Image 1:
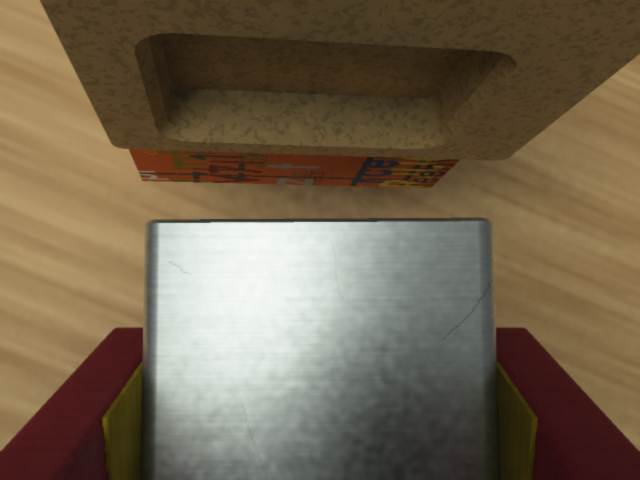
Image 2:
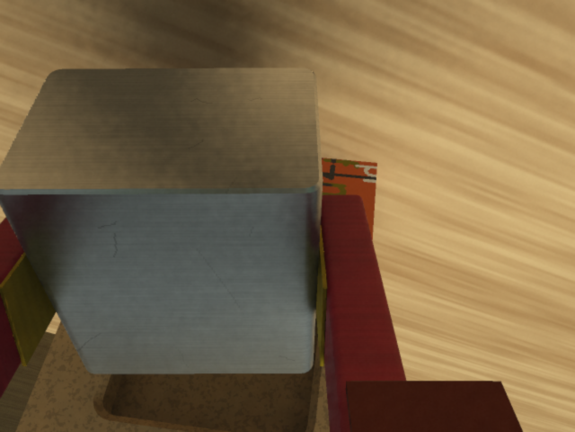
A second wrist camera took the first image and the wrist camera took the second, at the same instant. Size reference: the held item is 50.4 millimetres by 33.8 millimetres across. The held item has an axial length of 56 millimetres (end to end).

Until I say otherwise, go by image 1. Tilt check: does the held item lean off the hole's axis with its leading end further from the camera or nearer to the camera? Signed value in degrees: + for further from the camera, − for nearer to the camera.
-7.3
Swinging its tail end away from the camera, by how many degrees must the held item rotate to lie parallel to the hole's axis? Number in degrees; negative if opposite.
-7.3
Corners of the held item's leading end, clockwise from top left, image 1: [145, 219], [492, 217], [446, 238], [191, 239]
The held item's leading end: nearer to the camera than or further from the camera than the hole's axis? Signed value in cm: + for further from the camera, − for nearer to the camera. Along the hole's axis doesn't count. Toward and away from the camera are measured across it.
0.23
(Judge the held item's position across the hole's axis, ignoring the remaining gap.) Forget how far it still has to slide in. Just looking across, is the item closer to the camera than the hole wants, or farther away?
farther away
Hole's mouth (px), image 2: [214, 355]
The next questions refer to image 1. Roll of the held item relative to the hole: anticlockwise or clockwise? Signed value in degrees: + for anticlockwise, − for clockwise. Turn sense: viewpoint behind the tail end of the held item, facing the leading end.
8.0
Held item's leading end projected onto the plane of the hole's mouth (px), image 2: [216, 347]
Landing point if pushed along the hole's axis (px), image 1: [316, 108]
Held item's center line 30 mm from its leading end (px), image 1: [320, 412]
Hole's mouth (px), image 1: [318, 103]
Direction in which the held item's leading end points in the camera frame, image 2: [0.01, 0.69, 0.72]
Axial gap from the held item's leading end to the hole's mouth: 2.18 cm
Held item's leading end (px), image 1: [319, 230]
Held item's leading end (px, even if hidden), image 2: [205, 310]
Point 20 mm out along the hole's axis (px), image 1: [320, 216]
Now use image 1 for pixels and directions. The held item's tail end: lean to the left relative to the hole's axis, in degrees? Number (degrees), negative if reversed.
0.7
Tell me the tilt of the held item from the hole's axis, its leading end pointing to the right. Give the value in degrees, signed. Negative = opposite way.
0.7
